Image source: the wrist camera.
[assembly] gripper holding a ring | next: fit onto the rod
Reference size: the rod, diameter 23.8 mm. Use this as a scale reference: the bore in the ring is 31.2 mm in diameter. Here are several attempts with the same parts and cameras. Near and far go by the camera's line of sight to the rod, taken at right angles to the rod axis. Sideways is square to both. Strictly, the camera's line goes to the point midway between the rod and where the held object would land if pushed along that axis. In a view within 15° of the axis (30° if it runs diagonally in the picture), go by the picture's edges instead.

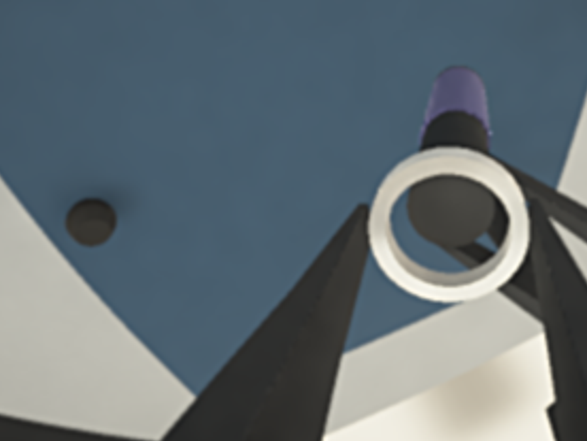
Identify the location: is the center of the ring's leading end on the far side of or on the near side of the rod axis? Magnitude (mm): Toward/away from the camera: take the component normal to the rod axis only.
0 mm
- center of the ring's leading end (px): (449, 220)

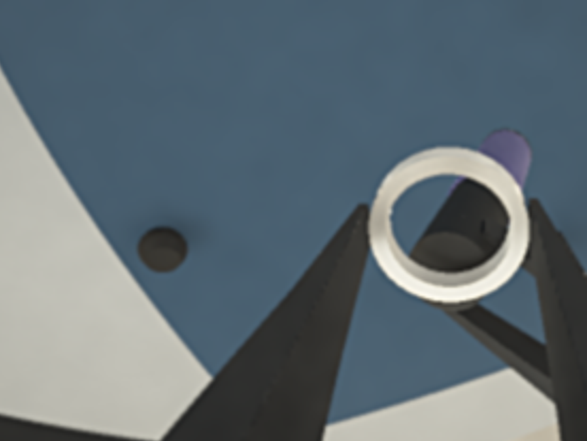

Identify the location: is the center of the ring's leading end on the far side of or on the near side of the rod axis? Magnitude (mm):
near side, 16 mm
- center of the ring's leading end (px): (449, 220)

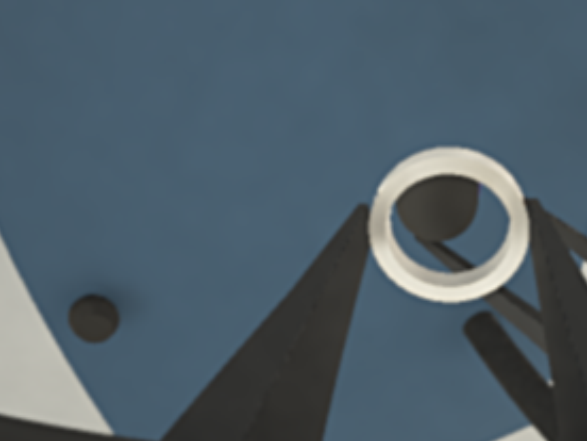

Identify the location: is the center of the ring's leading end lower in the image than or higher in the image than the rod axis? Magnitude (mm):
lower, 4 mm
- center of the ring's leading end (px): (449, 220)

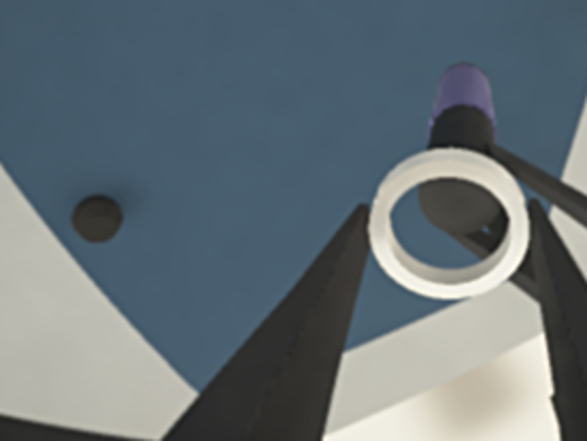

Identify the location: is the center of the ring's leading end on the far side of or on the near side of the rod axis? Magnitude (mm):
0 mm
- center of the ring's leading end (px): (449, 219)

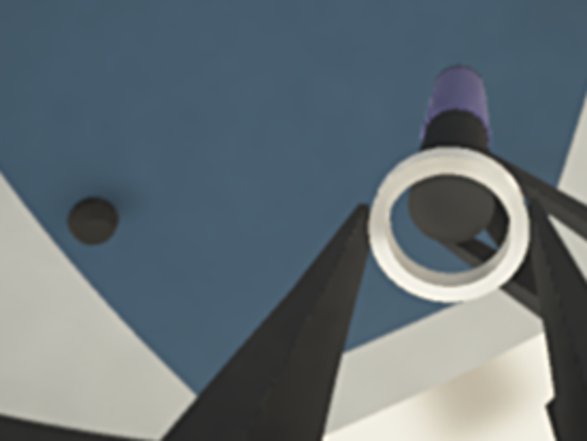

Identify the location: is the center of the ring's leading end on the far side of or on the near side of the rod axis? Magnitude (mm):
0 mm
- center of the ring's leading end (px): (449, 220)

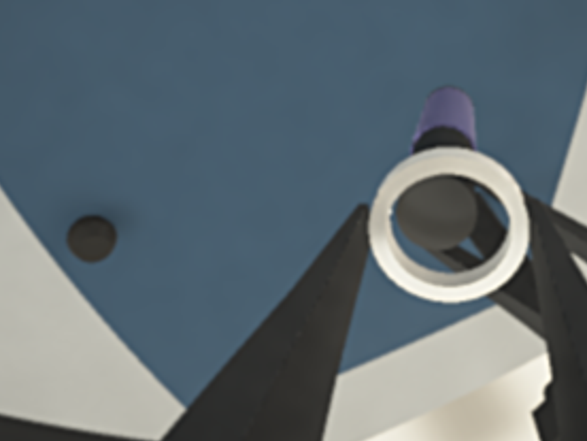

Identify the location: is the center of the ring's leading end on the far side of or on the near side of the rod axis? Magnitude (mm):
near side, 6 mm
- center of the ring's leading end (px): (449, 220)

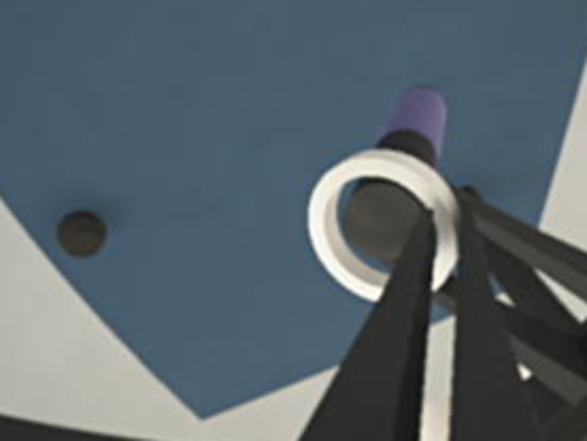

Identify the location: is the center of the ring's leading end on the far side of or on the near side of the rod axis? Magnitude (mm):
near side, 7 mm
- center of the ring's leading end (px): (389, 223)

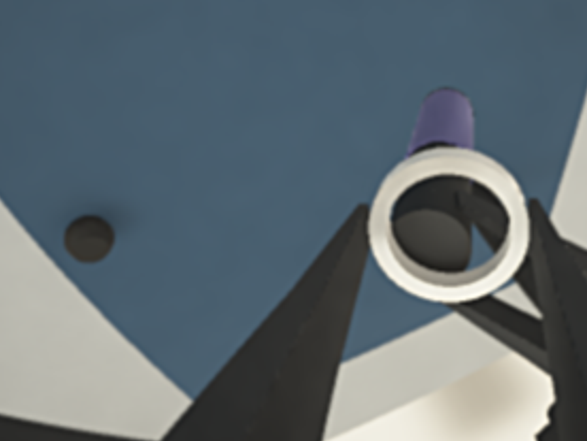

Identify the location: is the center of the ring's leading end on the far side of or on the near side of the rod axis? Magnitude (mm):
near side, 10 mm
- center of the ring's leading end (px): (449, 220)
